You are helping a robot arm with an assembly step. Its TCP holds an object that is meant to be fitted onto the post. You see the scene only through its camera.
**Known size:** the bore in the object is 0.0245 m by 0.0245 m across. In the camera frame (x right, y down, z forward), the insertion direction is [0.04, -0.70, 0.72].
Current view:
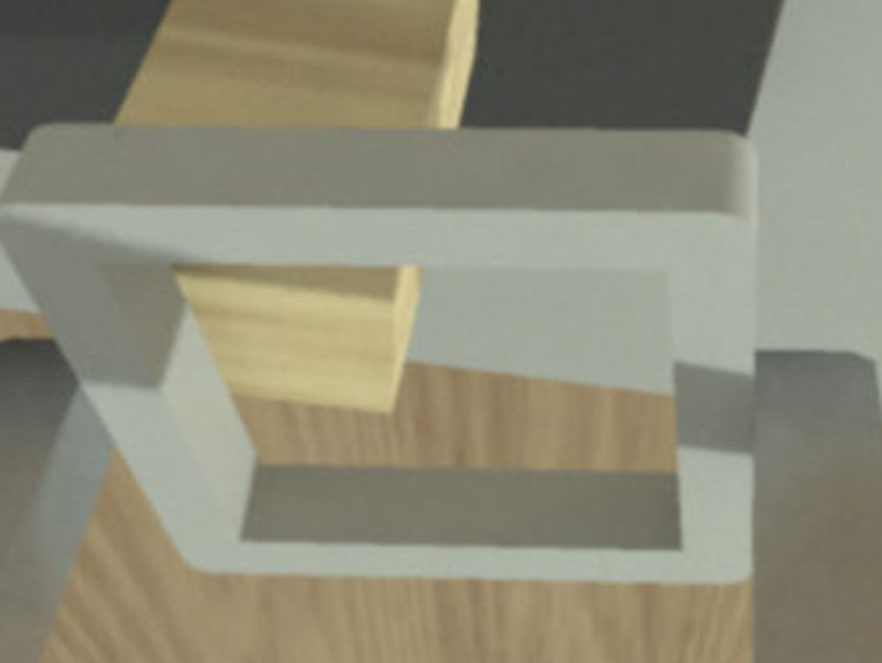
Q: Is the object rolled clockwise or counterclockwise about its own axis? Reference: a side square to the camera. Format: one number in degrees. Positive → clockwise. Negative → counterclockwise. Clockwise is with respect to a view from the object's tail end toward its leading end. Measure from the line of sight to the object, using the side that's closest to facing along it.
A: -15
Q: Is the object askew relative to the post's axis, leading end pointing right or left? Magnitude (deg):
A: 1° left
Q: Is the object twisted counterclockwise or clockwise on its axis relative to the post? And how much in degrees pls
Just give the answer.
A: 11° counterclockwise
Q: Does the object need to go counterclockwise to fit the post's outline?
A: No
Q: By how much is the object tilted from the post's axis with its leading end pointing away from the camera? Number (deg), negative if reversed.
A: -1
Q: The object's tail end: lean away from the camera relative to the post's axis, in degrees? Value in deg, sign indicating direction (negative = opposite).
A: 1
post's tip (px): (248, 313)
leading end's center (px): (440, 341)
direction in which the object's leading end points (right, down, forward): [0.03, -0.72, 0.70]
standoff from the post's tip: 1.4 mm
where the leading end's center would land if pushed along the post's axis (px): (445, 319)
